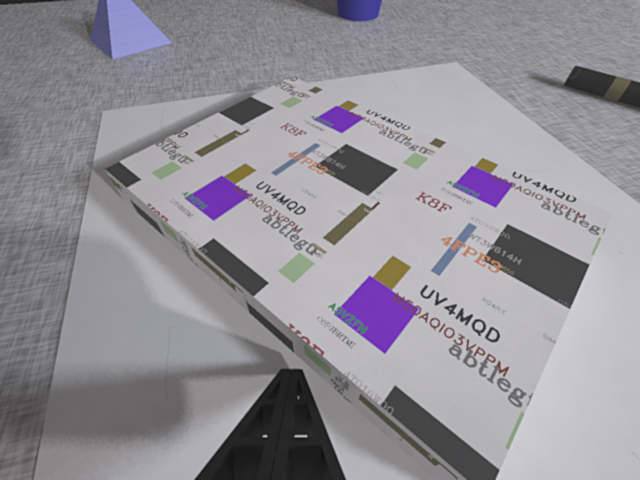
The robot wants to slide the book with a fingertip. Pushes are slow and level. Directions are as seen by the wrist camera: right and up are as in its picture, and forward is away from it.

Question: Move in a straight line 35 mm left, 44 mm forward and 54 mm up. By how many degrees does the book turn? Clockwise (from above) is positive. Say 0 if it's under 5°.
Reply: 12

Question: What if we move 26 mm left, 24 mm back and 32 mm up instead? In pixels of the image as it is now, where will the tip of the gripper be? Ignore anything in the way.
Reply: [202, 301]
